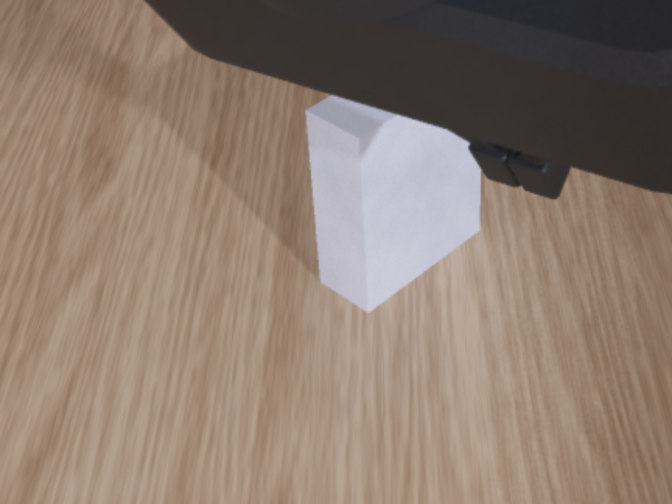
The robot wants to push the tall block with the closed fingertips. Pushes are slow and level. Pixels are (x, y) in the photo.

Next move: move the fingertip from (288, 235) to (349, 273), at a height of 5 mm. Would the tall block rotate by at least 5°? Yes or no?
Yes
